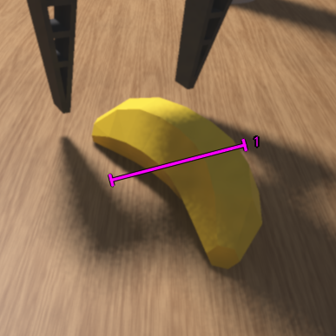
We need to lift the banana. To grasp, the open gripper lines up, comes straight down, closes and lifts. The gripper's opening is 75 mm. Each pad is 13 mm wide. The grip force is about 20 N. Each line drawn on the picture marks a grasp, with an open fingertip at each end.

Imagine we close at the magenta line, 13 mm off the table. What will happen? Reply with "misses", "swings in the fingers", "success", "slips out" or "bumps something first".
success
